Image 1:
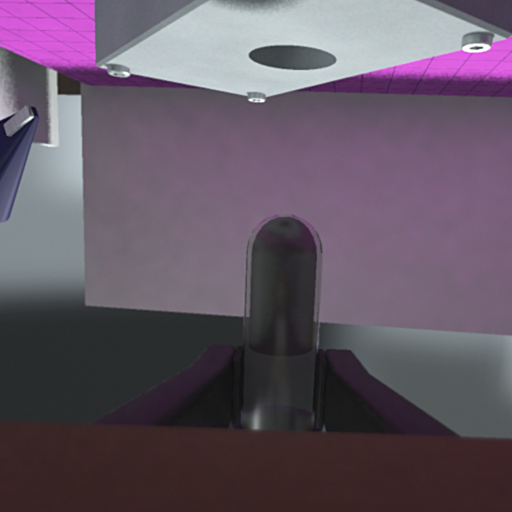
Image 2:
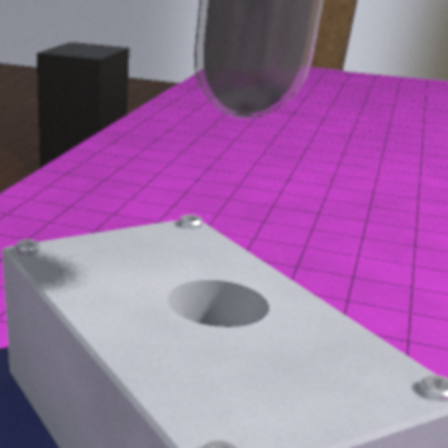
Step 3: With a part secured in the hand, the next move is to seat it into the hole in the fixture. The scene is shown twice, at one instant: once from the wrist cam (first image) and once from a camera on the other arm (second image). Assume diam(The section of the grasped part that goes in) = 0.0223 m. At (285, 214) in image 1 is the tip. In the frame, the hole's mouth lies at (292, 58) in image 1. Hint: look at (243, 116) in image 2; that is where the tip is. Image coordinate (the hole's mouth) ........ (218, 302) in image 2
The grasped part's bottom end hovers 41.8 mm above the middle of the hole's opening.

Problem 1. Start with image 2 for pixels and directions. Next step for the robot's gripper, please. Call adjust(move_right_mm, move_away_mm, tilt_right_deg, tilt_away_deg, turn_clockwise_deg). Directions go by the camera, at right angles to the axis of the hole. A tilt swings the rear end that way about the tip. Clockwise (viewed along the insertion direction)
adjust(0.0, -0.1, 0, 0, 0)
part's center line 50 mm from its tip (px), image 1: (279, 381)
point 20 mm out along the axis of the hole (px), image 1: (289, 134)
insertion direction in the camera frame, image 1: [0.05, -0.98, -0.17]
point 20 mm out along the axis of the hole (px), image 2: (229, 220)
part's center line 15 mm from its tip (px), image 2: (255, 32)
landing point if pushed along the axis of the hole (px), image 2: (218, 302)
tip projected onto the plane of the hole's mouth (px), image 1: (292, 58)
